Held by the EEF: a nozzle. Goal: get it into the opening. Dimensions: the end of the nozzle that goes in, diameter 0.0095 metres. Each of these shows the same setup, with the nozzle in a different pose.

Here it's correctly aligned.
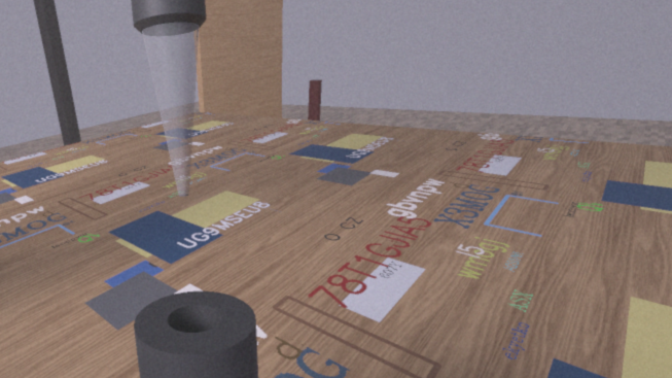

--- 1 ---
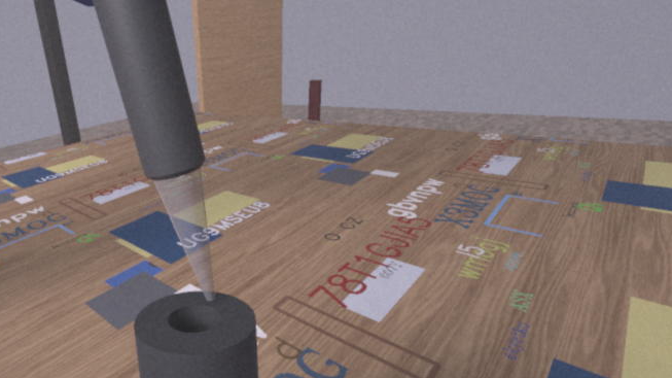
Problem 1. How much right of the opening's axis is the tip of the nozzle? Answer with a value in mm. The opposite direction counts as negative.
+4
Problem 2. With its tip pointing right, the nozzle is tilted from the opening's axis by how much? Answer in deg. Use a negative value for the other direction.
+10
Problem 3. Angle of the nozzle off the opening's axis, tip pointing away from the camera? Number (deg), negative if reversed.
+4
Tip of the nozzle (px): (210, 298)

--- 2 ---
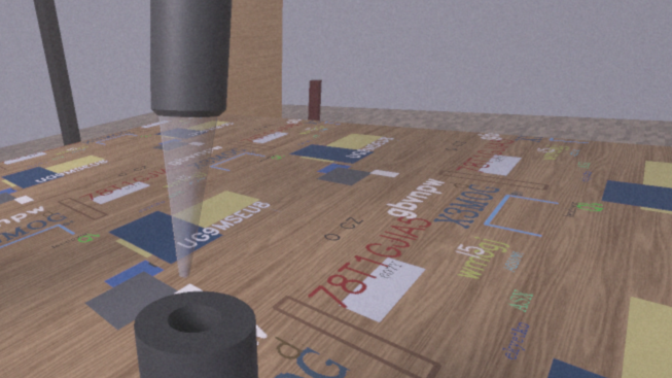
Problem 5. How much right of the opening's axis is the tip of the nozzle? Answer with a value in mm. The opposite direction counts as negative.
-1
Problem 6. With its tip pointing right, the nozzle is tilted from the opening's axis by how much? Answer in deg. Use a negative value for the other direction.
-6
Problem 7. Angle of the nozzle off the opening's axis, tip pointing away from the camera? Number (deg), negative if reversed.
+4
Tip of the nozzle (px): (184, 274)

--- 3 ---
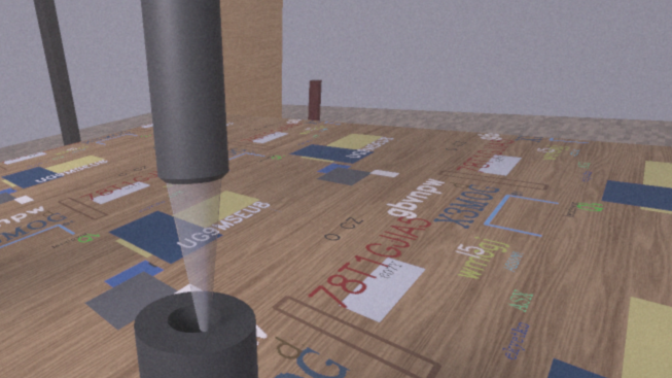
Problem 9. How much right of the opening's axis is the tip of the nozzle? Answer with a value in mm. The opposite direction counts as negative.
+2
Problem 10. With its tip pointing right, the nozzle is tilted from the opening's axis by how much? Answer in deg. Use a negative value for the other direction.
0
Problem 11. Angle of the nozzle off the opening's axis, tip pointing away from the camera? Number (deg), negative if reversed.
0
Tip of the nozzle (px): (205, 328)

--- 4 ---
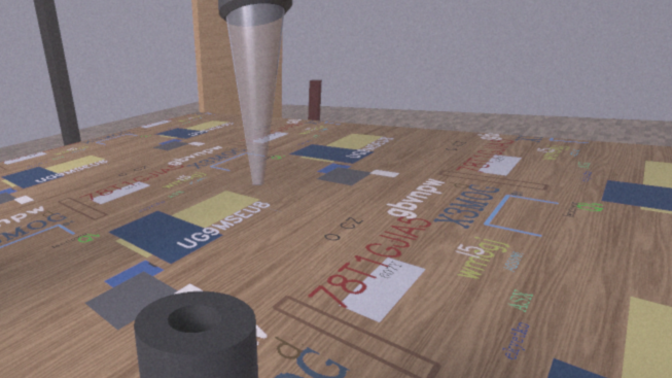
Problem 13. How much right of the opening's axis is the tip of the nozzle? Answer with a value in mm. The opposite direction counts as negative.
+13
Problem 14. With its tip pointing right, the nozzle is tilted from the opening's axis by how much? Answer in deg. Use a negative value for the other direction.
-2
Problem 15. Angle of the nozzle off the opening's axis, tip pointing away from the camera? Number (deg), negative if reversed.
-7
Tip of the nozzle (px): (258, 184)

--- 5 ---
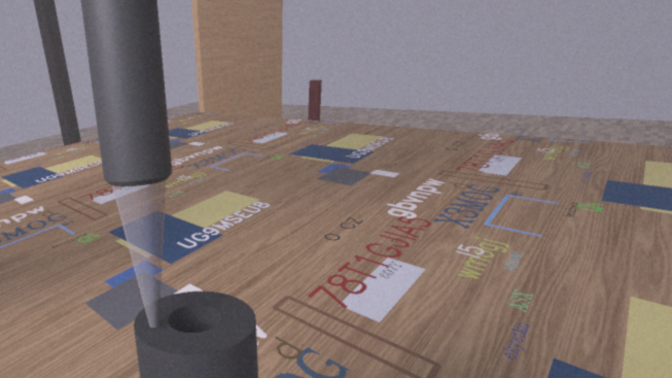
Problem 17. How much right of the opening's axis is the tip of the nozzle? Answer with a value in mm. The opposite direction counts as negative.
-8
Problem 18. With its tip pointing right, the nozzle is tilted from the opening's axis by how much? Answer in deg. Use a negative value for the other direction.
0
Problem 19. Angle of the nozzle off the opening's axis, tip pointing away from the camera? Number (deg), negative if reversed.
0
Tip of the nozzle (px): (154, 325)

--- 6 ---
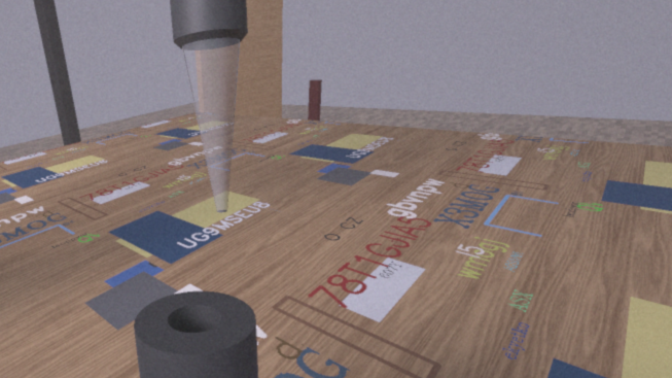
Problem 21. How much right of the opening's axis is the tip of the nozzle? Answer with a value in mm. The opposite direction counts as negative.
+7
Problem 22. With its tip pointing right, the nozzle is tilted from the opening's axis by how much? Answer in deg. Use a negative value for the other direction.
0
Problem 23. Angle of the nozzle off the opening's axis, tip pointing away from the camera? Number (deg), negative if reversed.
0
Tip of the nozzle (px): (222, 211)

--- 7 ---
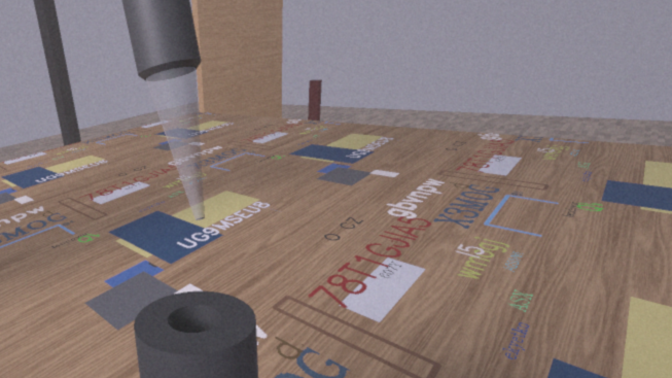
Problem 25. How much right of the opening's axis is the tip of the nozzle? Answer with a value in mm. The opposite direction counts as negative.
+3
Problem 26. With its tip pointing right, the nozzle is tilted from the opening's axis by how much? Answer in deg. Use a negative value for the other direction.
+7
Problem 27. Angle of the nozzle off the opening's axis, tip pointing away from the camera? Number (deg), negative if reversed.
-4
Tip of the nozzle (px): (200, 218)
